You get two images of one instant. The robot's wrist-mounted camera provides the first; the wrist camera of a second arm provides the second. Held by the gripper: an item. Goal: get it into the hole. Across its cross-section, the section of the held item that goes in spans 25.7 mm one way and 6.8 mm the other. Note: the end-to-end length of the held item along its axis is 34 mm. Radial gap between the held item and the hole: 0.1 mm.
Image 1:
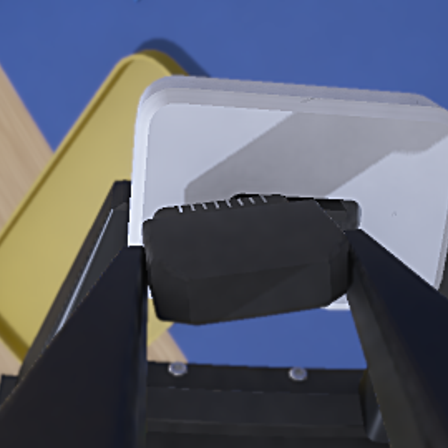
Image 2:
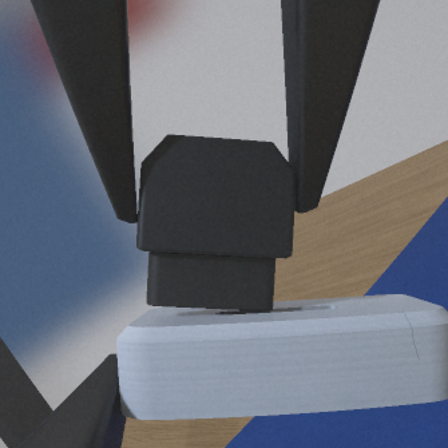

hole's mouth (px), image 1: (294,214)
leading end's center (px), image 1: (221,217)
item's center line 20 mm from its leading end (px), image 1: (242,258)
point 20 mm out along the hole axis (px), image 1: (312,253)
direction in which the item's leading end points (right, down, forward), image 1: [-0.11, -0.20, 0.97]
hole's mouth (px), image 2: (278,310)
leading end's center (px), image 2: (209,307)
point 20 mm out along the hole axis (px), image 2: (273,212)
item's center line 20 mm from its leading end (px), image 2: (215,208)
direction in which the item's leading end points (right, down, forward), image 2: [-0.05, 1.00, -0.02]
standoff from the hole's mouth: 1.5 mm
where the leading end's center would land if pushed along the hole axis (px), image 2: (210,314)
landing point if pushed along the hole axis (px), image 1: (220,214)
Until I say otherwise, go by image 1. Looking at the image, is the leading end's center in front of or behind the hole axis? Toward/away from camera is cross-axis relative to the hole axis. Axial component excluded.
in front
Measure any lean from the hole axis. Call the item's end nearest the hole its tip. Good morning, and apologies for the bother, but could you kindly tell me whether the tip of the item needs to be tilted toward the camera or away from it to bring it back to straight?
Away
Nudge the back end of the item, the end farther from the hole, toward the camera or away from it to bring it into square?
Toward the camera
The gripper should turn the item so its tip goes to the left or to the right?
So the tip goes to the right.
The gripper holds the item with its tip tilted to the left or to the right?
The tip is tilted to the left.
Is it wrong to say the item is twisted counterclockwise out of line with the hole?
No
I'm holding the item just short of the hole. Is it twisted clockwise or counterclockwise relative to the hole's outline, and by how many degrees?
Counterclockwise, 9.0 degrees.
